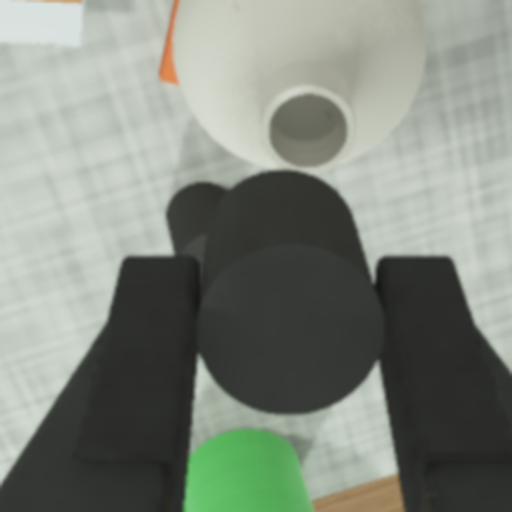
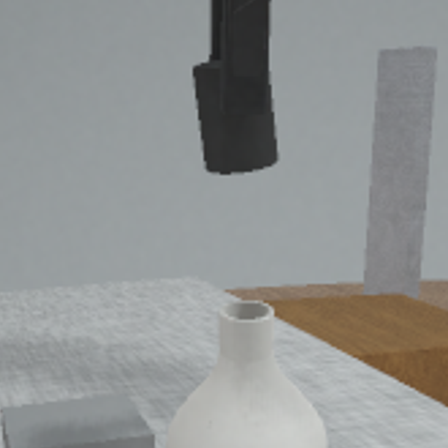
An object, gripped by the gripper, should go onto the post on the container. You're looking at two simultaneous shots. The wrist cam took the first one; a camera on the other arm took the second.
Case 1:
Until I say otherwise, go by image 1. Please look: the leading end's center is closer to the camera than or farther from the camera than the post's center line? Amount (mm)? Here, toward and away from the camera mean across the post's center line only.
3 mm closer
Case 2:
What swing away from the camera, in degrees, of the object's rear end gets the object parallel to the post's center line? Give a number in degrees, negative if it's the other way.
7
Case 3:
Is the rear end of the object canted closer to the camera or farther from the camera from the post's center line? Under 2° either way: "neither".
closer
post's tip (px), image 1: (308, 131)
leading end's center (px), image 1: (282, 241)
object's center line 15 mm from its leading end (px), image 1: (285, 283)
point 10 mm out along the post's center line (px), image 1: (310, 153)
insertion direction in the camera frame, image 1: [0.00, -0.48, 0.88]
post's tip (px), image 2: (246, 310)
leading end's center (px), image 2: (242, 164)
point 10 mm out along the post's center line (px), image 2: (246, 279)
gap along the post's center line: 47 mm
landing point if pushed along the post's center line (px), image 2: (240, 317)
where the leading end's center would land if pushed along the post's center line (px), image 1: (277, 117)
